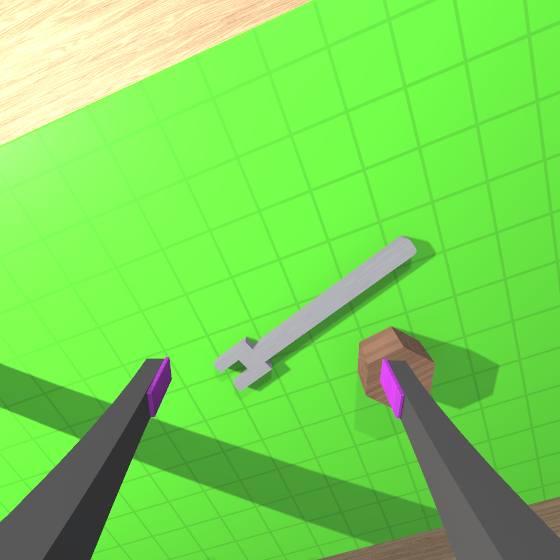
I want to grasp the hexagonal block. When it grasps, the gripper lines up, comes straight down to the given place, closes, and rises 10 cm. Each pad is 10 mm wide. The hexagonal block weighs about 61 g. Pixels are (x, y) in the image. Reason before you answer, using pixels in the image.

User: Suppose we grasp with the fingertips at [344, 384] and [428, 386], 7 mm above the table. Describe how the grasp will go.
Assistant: Way in: clear.
The fingers overlap it by 30 mm from their tips.
They only catch its edge, so the first finger pushes it aside.
Answer: A finger catches its edge, and pushes it aside.
